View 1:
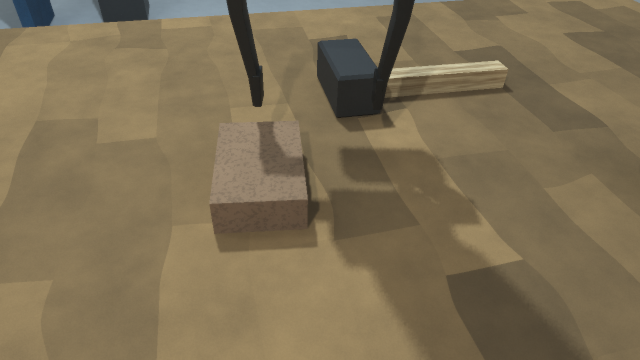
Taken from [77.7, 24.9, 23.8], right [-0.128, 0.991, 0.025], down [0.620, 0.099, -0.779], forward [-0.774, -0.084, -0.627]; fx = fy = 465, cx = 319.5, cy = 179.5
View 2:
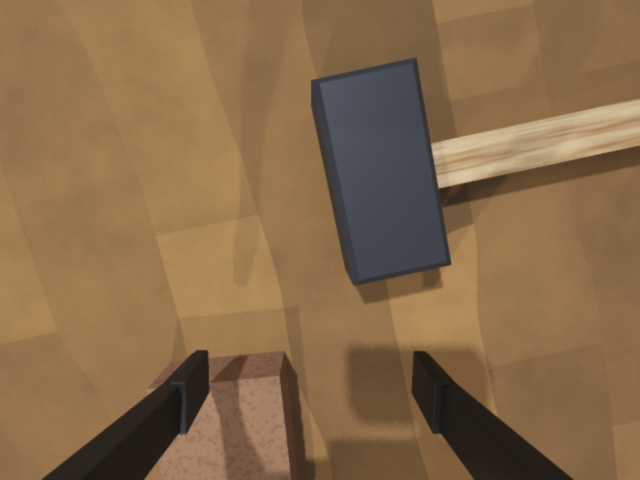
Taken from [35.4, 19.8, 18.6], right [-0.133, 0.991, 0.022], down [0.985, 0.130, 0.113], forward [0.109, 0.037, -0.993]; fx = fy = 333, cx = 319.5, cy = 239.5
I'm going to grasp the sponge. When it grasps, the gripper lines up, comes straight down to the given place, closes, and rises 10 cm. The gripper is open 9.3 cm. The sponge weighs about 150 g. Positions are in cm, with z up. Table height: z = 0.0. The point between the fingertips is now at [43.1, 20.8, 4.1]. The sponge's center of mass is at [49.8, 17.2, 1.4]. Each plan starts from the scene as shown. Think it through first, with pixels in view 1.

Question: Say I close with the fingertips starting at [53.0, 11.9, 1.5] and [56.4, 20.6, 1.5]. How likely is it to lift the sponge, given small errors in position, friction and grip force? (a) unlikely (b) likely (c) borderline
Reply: Open fingertips: [179, 190] and [287, 235]
Their height above the table: 1.5 cm
Way in: clear.
The fingers overlap it by 1.3 cm from their tips.
They meet a corner or a slope.
That's too steep for friction to hold.
Answer: a

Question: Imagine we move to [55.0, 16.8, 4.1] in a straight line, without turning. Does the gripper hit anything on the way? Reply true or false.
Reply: Path of the gripper's tip: [317, 102] to [233, 186]
Height above the table: 4.1 cm to 4.1 cm
Nothing is in the way.
Answer: false

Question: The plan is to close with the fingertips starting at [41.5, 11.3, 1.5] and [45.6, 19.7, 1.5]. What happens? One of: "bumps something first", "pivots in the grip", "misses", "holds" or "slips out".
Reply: Open fingertips: [218, 111] and [300, 144]
Their height above the table: 1.5 cm
Way in: a finger hits the sponge at [299, 131].
Answer: bumps something first

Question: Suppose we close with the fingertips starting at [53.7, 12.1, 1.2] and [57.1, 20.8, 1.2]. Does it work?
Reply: Open fingertips: [180, 200] and [289, 247]
Their height above the table: 1.2 cm
Way in: clear.
The fingers overlap it by 1.7 cm from their tips.
They meet a corner or a slope.
That's too steep for friction to hold.
Answer: No.

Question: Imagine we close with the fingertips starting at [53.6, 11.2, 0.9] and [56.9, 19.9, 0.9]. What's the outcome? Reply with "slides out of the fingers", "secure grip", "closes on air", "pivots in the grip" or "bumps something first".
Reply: Open fingertips: [169, 200] and [276, 247]
Their height above the table: 0.9 cm
Way in: clear.
The fingers overlap it by 1.9 cm from their tips.
They meet a corner or a slope.
That's too steep for friction to hold.
Answer: slides out of the fingers

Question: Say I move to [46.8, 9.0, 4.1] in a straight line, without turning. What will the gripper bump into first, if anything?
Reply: Path of the gripper's tip: [317, 102] to [167, 112]
Height above the table: 4.1 cm to 4.1 cm
Nothing is in the way.
Answer: Nothing

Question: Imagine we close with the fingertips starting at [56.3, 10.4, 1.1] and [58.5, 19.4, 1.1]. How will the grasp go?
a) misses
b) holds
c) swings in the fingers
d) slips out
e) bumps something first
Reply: Open fingertips: [142, 223] and [264, 262]
Their height above the table: 1.1 cm
Way in: clear.
Between the pads: nothing. They close 1.0 cm to the side of it.
Answer: a

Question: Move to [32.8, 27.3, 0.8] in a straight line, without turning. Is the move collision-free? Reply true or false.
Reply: Path of the gripper's tip: [317, 102] to [391, 88]
Height above the table: 4.1 cm to 0.8 cm
After 9.2 cm, a finger hits the mallet at [328, 62].
Answer: false
